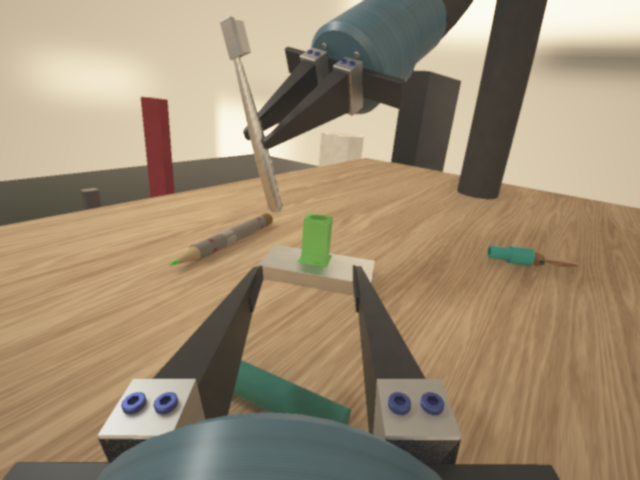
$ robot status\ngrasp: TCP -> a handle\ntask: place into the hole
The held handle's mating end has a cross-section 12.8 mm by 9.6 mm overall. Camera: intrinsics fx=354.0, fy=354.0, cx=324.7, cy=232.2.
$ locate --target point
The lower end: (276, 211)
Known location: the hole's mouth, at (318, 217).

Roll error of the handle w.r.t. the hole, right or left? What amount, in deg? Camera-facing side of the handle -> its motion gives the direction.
Unclear from this view: probably between 50.0° left and 20.0° left. I'd look again from closer, or from another side.
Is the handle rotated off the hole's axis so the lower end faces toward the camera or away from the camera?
Toward
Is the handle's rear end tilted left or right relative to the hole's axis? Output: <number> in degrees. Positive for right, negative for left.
-16.5
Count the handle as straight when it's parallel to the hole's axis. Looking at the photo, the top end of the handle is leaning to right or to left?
left
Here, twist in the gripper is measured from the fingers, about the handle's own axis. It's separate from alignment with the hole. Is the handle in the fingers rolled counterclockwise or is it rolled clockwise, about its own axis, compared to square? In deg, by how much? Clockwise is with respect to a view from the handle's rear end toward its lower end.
Hard to tell from this view: probably between 17.0° clockwise and 13.0° counterclockwise. A closer look or another angle would help.
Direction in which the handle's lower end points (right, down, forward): [0.21, 0.94, 0.29]
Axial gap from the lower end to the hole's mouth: 2.6 mm
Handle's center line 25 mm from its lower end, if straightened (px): (277, 181)
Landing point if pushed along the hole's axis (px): (276, 214)
